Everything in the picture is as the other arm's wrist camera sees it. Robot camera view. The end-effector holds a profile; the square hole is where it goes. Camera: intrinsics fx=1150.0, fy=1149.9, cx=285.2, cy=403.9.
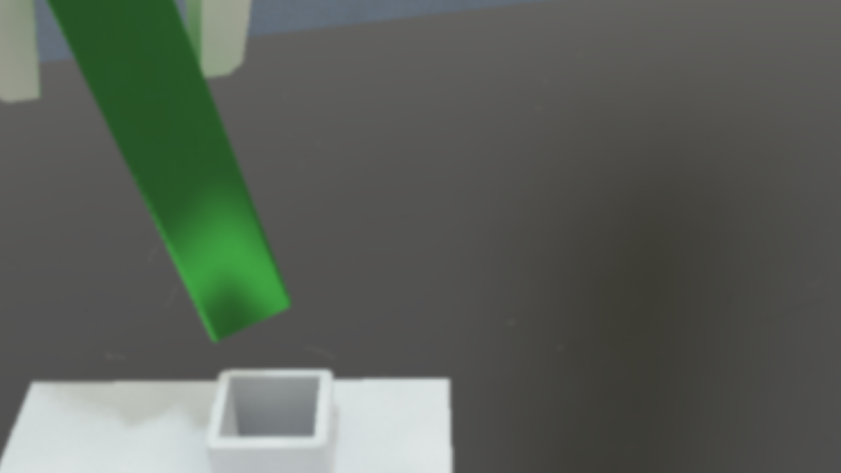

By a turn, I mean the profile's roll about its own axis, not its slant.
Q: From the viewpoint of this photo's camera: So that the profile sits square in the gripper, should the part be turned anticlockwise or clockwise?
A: anticlockwise
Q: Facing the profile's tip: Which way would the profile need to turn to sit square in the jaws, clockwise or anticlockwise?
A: clockwise
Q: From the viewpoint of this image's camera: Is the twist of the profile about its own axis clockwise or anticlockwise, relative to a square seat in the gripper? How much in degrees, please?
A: 4.8° clockwise
